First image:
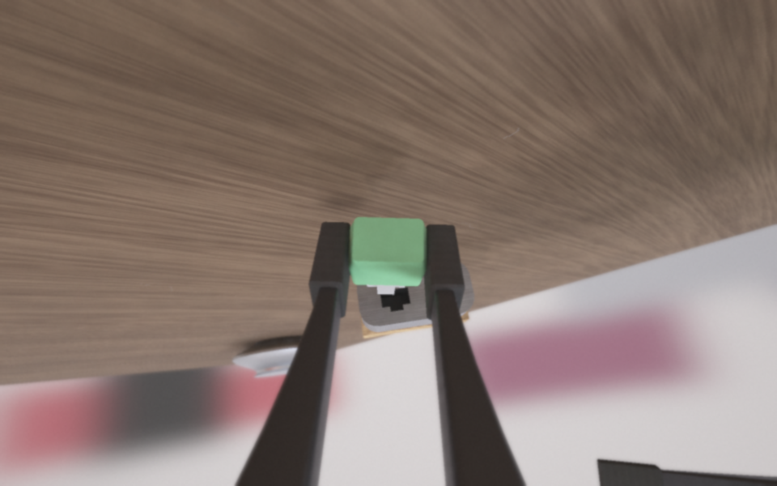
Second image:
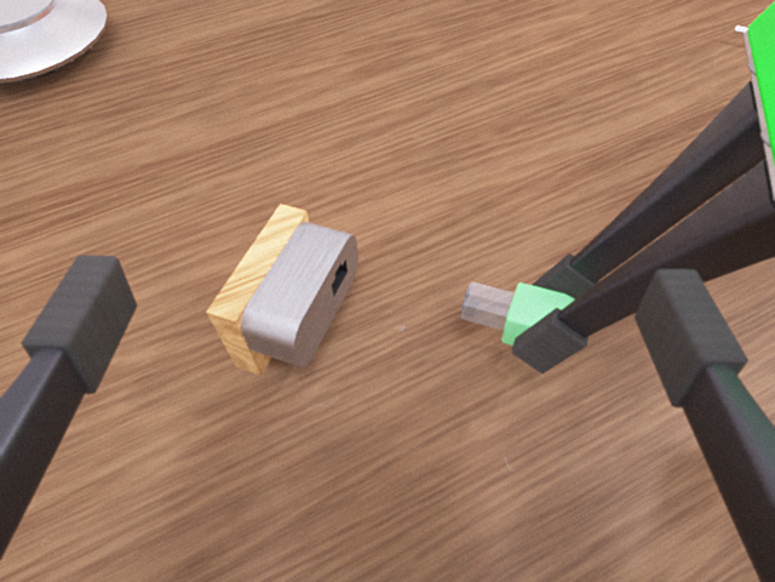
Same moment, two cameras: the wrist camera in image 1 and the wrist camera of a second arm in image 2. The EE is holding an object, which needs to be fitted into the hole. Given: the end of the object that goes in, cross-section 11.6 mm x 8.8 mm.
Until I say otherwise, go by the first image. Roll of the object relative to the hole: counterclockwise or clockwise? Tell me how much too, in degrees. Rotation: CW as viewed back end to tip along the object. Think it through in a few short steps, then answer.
Across its tip, its midline runs from [367, 276] to [404, 277]
Matched to the hole, that would run from [367, 279] to [404, 274]
So it's rolled about 10° clockwise
Answer: clockwise, 10 degrees
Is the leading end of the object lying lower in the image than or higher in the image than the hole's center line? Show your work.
Tip at [386, 276], hole at [395, 297]
Gap along the axis ≈ 44.6 mm
Pushed straight in, it lands at [385, 304]
Its miss has a component of 6.9 px down in the image
Scale that way ≈ 2.35 px/mm
Offset = 6.9 / 2.35 = 2.9 mm
Answer: lower
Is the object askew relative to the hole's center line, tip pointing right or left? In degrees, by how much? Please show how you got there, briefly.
Tip at [386, 276]
30 mm back along its center line: [387, 247]
If it were straight, that would be at [387, 244]
The difference has a component of 0.8 px right
At about 4.19 px/mm, that's 0.8 / 4.19 = 0.2 mm
Its back end leans asin(0.2 / 30) = 0° that way
Answer: 0 degrees
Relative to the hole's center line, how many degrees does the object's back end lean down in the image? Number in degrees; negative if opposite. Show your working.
Tip at [386, 276]
30 mm back along its center line: [387, 247]
If it were straight, that would be at [387, 244]
The difference has a component of 3.7 px down in the image
At about 3.95 px/mm, that's 3.7 / 3.95 = 0.9 mm
Its back end leans asin(0.9 / 30) = 2° that way, so its tip points up in the image
Answer: 2
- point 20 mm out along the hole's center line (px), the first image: [396, 286]
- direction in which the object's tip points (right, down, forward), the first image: [-0.02, 0.31, 0.95]
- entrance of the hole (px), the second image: [339, 278]
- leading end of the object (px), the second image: [465, 299]
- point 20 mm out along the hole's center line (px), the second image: [392, 294]
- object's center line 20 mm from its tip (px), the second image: [525, 316]
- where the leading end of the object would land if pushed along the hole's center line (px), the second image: [344, 264]
